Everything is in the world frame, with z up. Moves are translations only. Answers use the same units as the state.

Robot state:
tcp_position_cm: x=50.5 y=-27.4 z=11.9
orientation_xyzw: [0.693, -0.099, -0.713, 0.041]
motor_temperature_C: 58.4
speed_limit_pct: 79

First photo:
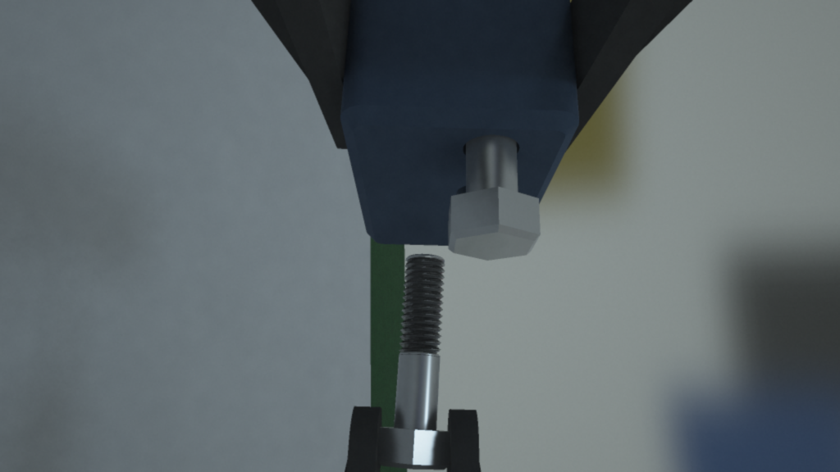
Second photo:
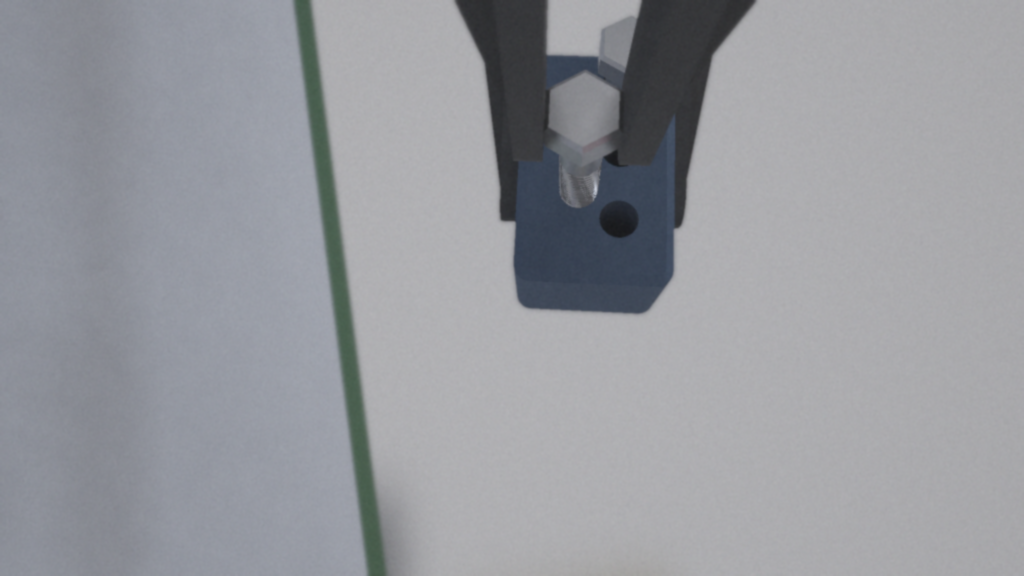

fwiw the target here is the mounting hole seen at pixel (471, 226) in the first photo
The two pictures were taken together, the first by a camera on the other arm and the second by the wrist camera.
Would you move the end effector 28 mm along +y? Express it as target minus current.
x=0.0 y=2.8 z=0.0
